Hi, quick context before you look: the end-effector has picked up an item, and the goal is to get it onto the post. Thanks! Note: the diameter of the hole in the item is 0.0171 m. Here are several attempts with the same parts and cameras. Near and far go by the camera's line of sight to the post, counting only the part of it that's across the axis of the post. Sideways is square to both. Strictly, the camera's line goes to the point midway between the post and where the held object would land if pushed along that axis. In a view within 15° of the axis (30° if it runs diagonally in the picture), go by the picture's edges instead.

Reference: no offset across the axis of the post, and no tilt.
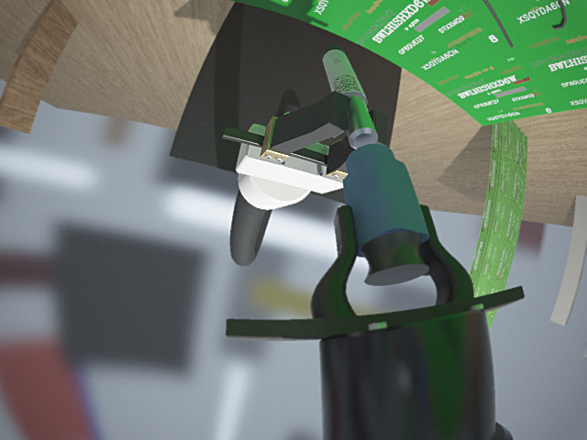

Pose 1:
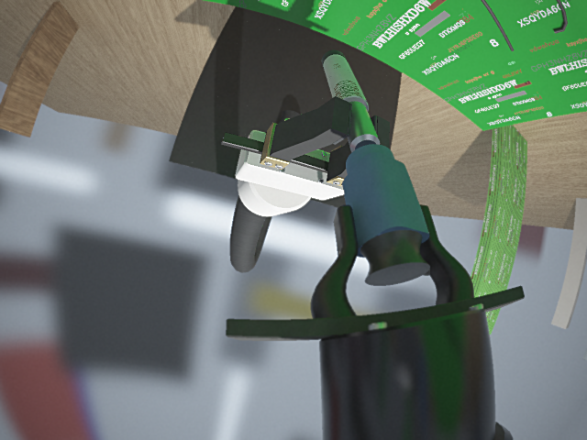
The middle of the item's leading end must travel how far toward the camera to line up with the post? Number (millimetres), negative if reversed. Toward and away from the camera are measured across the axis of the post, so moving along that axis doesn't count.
0

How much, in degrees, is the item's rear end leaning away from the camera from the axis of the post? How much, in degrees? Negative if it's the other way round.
0

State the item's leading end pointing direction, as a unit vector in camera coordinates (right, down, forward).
[-0.02, -0.85, 0.52]

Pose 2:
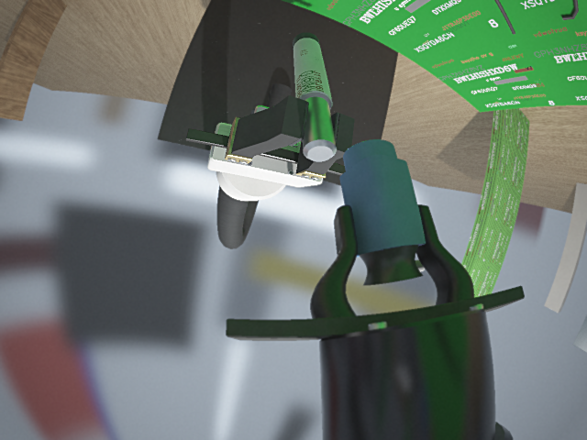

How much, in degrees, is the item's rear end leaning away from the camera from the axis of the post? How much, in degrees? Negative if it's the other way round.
11

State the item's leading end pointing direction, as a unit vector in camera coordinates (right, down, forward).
[-0.11, -0.96, 0.24]

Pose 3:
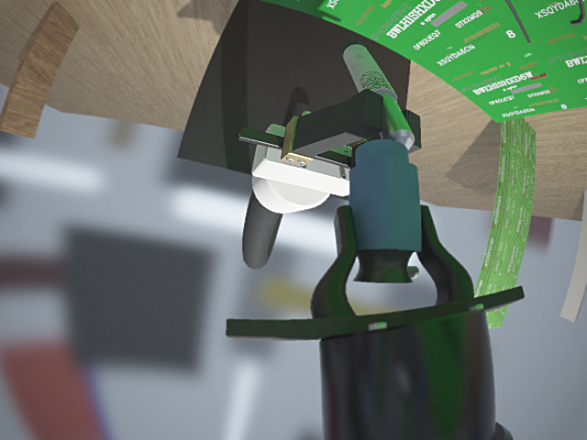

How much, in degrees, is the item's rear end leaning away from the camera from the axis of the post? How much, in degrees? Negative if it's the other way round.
14

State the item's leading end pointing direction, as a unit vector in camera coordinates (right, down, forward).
[0.06, -0.98, 0.18]

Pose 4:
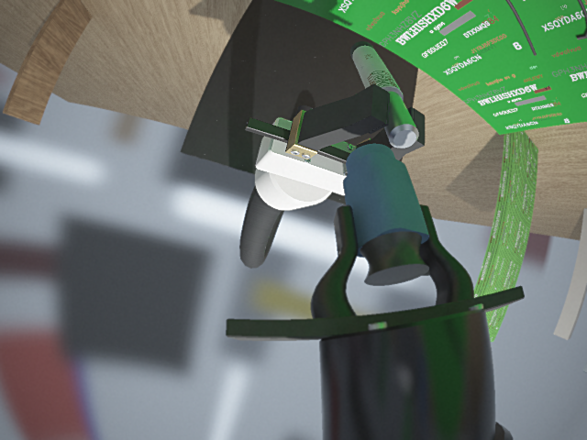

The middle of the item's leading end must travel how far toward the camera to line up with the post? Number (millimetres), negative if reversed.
1

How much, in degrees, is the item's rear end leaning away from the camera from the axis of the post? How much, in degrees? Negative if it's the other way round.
2

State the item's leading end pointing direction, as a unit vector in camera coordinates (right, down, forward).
[-0.02, -0.86, 0.50]
